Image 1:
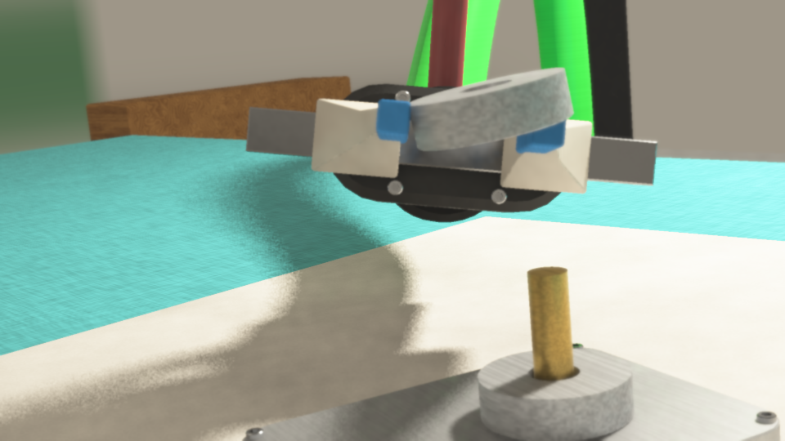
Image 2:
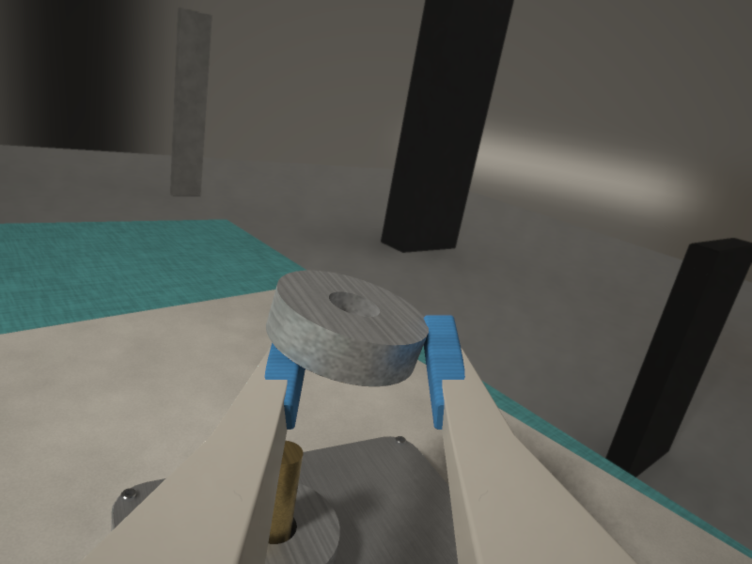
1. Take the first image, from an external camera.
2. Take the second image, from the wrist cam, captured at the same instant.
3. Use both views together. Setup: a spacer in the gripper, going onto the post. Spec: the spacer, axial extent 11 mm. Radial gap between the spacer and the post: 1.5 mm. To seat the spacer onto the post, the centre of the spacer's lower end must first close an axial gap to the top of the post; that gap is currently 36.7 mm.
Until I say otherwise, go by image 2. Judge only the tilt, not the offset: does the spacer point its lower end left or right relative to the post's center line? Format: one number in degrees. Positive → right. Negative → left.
-8.0
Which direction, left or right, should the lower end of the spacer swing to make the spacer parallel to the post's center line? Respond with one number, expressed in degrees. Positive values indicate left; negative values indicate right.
-8.0
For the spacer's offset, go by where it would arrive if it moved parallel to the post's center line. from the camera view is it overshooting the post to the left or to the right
to the right
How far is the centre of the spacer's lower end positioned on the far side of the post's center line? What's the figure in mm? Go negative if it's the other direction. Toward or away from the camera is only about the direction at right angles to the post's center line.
-0.9
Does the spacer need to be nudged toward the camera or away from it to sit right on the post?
Away from it
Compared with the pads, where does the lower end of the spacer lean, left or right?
left
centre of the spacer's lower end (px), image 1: [495, 130]
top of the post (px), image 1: [547, 271]
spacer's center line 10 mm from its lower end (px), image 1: [486, 91]
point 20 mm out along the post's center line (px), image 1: [542, 193]
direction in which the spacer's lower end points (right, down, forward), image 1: [0.23, 0.96, 0.18]
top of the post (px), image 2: [284, 452]
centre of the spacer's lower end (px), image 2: [341, 342]
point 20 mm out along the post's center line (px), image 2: [293, 390]
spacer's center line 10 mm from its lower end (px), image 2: [353, 308]
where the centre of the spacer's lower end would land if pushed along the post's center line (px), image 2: [321, 458]
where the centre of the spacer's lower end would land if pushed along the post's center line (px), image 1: [505, 274]
